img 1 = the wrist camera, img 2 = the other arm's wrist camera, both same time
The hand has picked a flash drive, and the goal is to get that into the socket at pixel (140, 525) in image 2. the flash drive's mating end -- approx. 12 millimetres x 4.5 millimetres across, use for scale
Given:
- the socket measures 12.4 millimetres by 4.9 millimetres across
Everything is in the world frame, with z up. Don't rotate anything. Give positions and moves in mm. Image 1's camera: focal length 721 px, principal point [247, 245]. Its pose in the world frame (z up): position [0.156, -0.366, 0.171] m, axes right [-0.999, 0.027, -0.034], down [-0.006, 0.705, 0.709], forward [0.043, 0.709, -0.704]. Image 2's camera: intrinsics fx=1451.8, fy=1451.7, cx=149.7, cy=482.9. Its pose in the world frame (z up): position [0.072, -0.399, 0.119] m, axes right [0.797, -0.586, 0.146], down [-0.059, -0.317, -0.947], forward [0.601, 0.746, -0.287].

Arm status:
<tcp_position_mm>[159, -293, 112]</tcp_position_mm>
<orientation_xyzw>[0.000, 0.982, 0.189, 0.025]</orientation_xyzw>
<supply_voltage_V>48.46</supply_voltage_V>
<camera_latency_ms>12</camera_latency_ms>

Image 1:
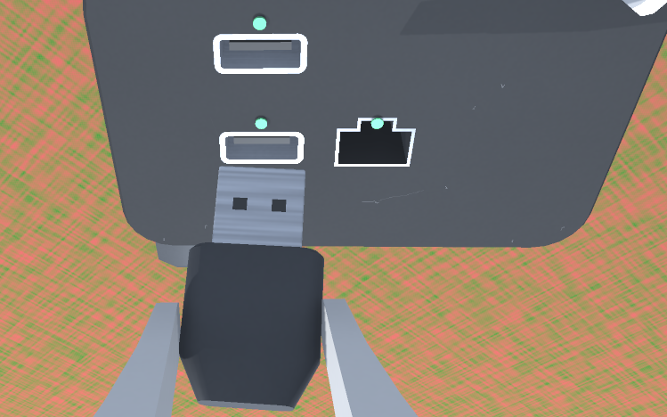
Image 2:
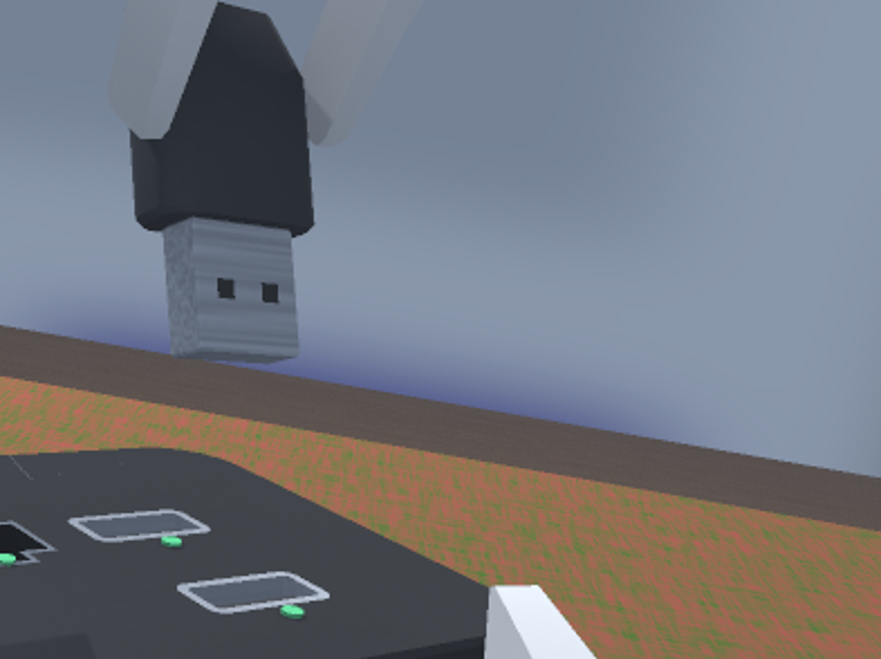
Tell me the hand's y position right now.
-293 mm
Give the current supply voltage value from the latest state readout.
48.46 V
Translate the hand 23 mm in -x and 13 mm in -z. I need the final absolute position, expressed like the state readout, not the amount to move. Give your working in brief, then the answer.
Now at [159, -293, 112]
Move by [-23, 0, -13]
x: 159 - 23 = 136
y: -293 + 0 = -293
z: 112 - 13 = 99
Answer: [136, -293, 99]
